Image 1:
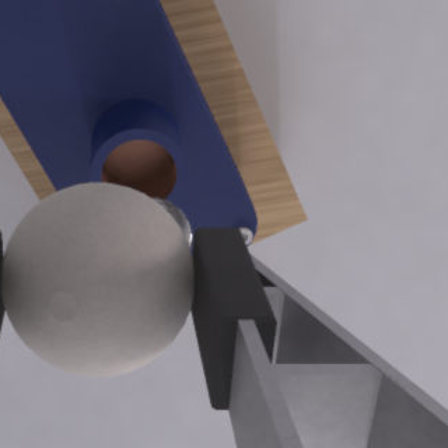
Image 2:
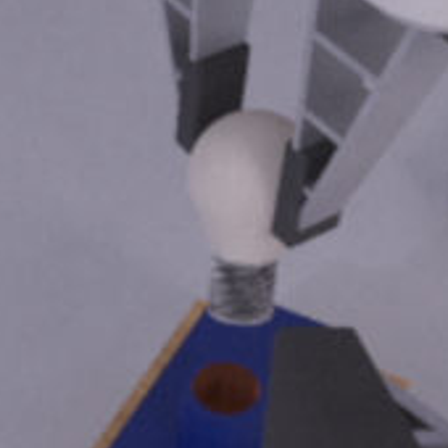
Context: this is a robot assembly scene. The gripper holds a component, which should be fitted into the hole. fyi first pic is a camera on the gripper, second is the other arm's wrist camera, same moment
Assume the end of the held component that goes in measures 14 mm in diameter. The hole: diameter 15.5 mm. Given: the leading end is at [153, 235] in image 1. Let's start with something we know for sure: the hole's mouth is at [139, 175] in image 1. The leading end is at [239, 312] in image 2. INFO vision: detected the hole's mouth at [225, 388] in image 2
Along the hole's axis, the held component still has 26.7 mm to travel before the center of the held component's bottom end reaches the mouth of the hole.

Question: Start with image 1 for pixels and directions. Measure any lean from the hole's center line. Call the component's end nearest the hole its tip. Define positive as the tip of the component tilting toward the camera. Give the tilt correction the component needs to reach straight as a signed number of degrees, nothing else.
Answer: 18
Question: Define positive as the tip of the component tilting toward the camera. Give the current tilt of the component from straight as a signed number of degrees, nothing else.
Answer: -18
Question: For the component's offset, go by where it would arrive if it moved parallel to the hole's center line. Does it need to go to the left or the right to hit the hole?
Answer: left
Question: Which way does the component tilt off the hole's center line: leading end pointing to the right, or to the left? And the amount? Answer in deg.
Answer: Right, 16°
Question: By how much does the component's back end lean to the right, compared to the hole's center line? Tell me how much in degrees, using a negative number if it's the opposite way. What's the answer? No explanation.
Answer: -16
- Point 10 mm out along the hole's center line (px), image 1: [141, 195]
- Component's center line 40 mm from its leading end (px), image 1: [72, 299]
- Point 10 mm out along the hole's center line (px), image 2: [229, 359]
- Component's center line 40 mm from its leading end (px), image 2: [257, 127]
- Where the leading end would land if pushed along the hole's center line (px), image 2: [229, 391]
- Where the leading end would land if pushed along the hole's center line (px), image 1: [145, 175]
